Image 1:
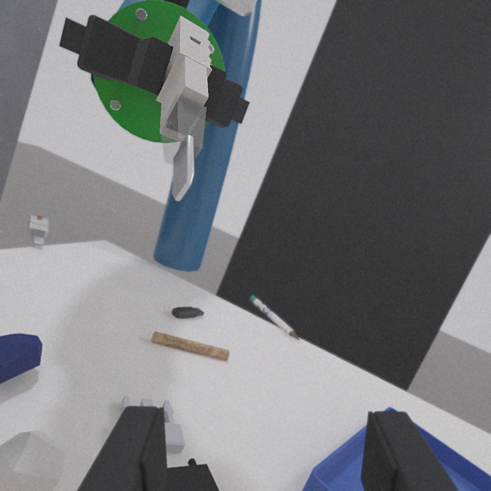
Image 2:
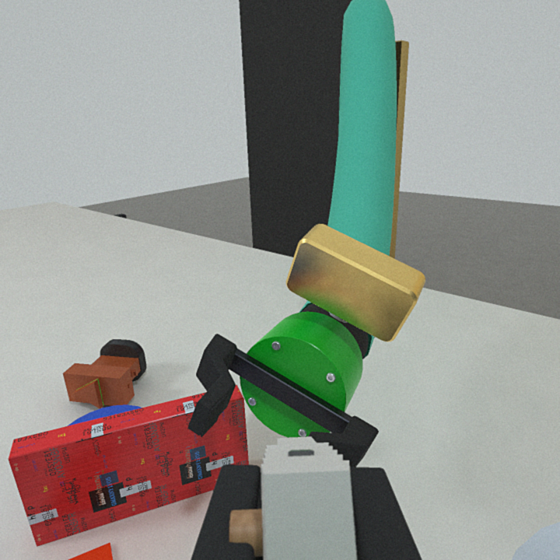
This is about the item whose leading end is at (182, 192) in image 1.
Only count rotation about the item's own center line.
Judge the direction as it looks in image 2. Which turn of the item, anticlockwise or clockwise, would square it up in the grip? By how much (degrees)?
3° clockwise
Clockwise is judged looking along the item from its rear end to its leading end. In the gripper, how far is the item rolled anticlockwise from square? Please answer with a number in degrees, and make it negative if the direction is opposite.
+3
